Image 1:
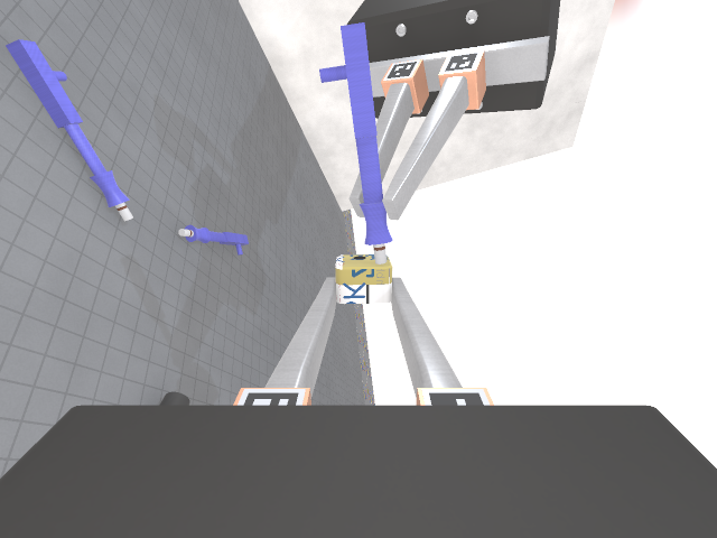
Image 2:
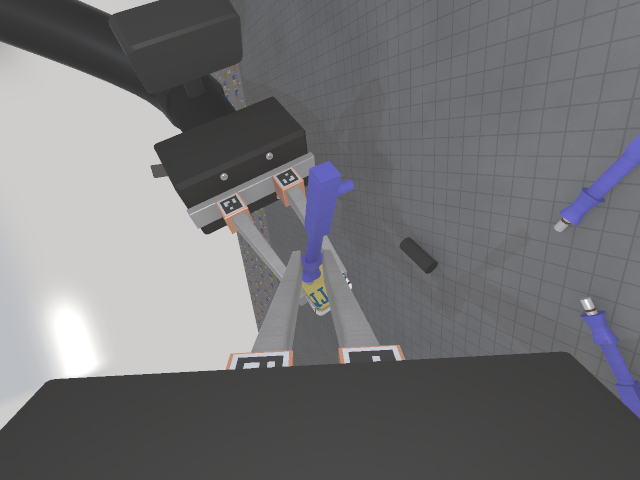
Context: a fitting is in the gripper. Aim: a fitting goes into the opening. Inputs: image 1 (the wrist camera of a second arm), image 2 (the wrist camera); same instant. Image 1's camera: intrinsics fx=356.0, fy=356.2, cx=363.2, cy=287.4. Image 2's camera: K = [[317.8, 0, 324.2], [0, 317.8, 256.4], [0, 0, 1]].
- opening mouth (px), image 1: [359, 257]
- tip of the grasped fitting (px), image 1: [381, 262]
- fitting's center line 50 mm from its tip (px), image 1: [365, 135]
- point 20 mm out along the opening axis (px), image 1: [359, 212]
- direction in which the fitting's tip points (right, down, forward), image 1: [0.13, 0.92, 0.37]
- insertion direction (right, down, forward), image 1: [0.00, 0.94, 0.33]
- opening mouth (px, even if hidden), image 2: [332, 287]
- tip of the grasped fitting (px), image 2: [309, 281]
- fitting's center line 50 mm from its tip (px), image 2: [316, 229]
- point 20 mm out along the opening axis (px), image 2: [333, 274]
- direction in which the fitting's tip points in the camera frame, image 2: [-0.11, 0.51, 0.86]
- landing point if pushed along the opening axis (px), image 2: [309, 281]
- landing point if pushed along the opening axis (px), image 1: [381, 263]

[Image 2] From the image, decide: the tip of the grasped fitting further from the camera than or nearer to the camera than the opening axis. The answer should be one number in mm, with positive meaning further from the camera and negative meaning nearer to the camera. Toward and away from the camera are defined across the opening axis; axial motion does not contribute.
3.2

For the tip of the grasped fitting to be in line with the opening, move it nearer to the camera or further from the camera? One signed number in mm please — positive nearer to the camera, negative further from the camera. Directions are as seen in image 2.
3.2

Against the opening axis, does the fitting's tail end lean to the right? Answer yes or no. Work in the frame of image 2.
yes

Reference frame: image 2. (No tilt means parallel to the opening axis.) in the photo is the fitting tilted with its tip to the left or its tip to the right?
left

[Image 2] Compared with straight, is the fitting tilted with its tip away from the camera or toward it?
It's tilted with its tip toward the camera.

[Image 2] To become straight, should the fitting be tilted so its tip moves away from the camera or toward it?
It should be tilted so its tip moves away from the camera.

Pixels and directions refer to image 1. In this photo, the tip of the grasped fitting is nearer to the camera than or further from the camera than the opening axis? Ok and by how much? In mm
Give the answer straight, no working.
nearer, 9.6 mm

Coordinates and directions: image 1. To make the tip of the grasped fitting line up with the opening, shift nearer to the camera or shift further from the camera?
further

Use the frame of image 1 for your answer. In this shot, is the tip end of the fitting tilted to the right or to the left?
It's tilted to the right.
